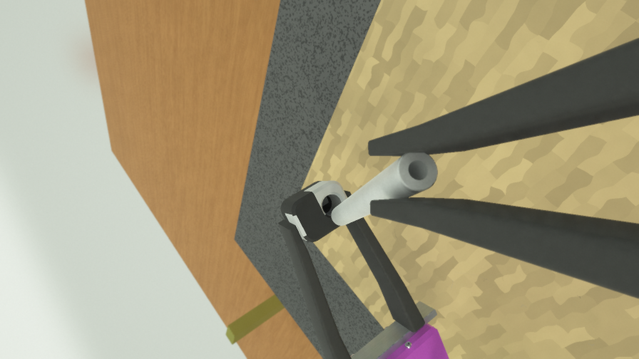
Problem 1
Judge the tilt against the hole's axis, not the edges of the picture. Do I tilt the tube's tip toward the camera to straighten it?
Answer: Yes.
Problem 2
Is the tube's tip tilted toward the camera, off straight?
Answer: No.
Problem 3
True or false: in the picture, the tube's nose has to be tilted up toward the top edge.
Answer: True
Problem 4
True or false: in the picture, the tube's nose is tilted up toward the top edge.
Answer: False
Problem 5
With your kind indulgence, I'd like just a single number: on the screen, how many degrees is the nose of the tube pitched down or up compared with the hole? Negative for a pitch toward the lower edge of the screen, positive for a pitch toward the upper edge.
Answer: -8°
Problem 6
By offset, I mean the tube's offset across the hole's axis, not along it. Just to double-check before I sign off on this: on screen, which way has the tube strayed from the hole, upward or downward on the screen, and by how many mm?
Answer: Downward, 6 mm
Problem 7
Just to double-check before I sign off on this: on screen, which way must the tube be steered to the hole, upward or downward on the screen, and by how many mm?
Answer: Upward, 6 mm
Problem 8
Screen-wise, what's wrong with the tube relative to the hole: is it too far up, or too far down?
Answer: It's too far down on the screen.
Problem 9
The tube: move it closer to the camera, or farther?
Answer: Closer
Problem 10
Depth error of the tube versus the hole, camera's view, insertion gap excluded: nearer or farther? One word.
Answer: farther
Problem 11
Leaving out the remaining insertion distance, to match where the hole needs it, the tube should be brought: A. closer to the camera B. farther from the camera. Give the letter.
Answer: A
